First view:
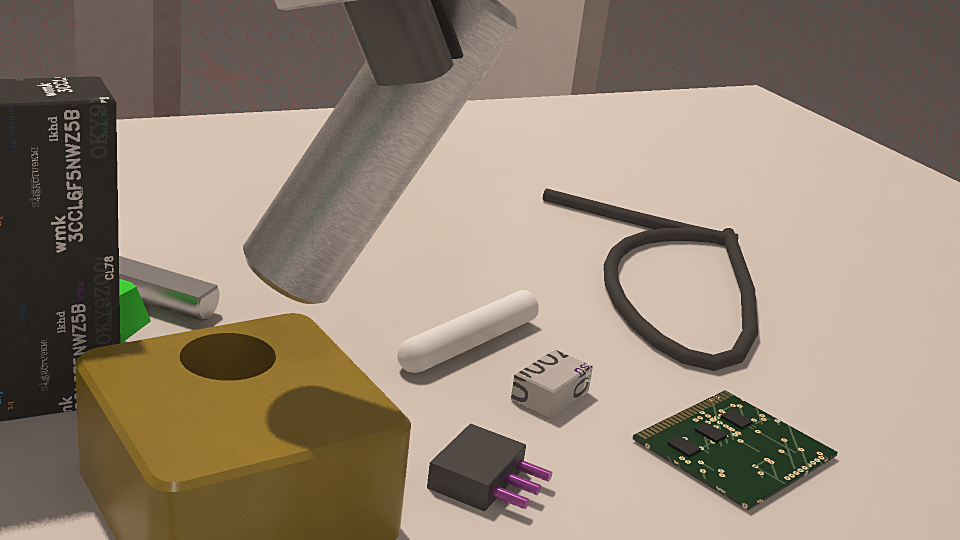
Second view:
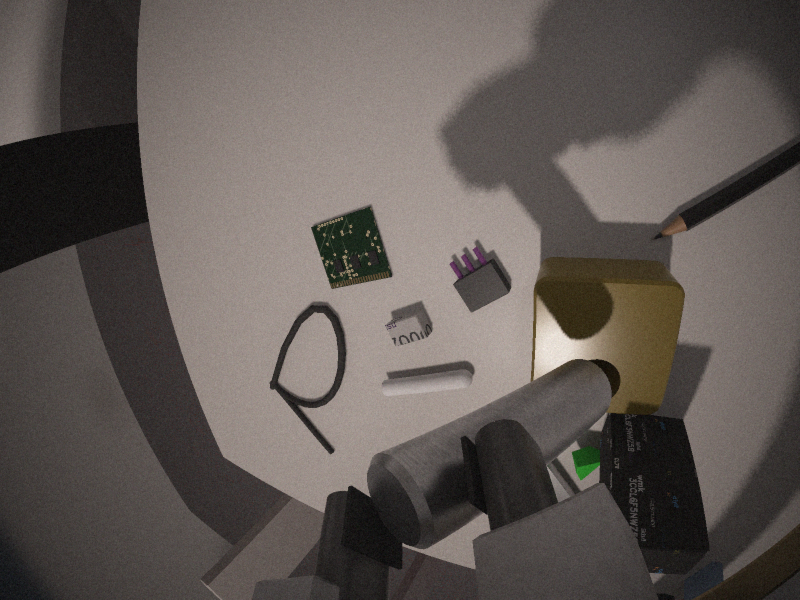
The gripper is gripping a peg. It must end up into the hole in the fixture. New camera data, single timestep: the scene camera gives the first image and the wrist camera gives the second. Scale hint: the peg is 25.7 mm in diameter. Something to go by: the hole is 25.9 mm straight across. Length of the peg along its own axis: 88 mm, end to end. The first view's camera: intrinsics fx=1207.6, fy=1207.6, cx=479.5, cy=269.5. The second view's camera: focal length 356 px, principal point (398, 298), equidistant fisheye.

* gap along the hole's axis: 31 mm
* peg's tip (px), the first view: (282, 277)
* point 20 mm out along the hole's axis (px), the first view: (229, 291)
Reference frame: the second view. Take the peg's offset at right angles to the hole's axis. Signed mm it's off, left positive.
5 mm
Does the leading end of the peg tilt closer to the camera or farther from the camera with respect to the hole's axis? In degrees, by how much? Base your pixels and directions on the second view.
farther, 14 deg
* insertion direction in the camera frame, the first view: [-0.11, 0.90, 0.43]
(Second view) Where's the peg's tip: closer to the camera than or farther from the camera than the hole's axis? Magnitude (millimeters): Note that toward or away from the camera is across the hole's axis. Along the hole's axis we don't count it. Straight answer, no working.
closer, 17 mm
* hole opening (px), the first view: (228, 355)
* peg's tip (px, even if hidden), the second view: (583, 389)
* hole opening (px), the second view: (594, 382)
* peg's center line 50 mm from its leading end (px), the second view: (502, 445)
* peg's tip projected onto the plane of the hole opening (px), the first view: (277, 379)
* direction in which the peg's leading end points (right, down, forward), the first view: [-0.57, 0.78, 0.24]
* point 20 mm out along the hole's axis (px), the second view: (595, 408)
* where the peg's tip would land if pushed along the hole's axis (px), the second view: (583, 351)
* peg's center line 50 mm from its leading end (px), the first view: (390, 118)
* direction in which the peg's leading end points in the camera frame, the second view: [0.82, -0.14, 0.55]
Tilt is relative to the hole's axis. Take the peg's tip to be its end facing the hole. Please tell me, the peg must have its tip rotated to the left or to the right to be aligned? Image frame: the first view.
To the right.
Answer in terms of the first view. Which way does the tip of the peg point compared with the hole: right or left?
Left
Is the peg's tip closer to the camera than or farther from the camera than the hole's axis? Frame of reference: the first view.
closer
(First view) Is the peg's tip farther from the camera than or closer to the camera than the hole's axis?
closer
